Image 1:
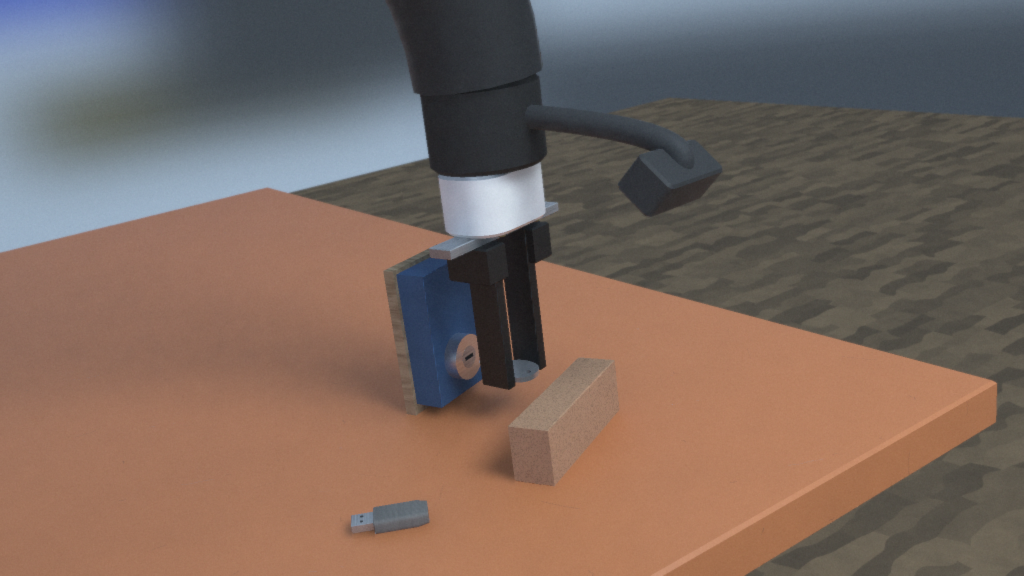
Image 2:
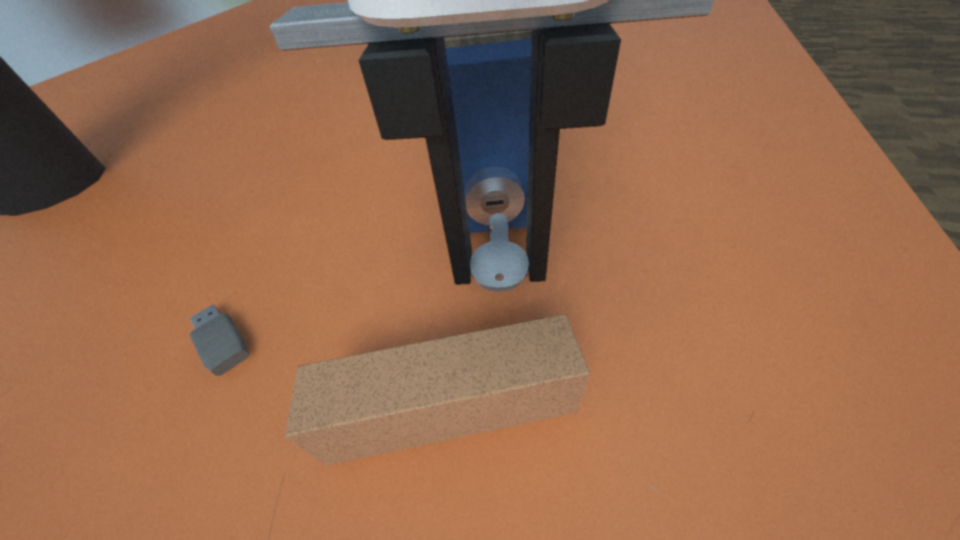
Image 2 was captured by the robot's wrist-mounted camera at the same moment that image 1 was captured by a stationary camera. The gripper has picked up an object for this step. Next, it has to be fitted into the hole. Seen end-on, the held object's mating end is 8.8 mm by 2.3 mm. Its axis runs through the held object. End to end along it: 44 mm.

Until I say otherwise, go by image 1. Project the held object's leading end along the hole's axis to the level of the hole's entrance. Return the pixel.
(470, 357)
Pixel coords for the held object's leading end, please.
(480, 359)
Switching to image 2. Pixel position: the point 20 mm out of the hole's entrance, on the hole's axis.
(499, 228)
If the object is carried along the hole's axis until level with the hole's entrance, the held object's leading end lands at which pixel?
(496, 204)
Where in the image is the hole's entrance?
(495, 202)
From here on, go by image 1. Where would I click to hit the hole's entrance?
(469, 356)
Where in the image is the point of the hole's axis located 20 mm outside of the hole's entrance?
(494, 360)
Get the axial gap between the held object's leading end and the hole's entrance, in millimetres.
8.5
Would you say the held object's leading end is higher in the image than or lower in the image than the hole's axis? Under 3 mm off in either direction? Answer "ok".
ok
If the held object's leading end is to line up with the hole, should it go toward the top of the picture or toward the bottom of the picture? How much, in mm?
0.7 mm up
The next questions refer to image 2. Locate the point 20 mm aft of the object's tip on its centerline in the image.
(498, 246)
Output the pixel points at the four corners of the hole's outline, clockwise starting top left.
(485, 201), (503, 199), (504, 203), (486, 205)
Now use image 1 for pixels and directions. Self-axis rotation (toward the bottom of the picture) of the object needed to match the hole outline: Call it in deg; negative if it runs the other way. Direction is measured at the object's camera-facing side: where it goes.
0.0
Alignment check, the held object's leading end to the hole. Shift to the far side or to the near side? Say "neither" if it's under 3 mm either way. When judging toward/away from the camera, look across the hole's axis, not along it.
neither
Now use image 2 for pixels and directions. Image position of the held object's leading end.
(498, 215)
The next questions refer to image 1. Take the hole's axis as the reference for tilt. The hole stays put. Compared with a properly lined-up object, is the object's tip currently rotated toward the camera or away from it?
The tip is rotated 2.6° away from the camera.
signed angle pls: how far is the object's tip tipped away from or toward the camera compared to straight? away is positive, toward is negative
+2.6°
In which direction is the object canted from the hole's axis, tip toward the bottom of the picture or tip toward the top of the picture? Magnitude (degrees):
7.8° up
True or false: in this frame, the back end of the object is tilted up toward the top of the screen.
False
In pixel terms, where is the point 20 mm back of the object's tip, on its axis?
(504, 366)
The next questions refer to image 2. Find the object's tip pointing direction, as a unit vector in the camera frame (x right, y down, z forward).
[0.02, -0.81, 0.59]
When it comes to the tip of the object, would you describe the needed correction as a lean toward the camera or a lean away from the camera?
Away
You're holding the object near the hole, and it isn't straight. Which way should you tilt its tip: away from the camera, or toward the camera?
away
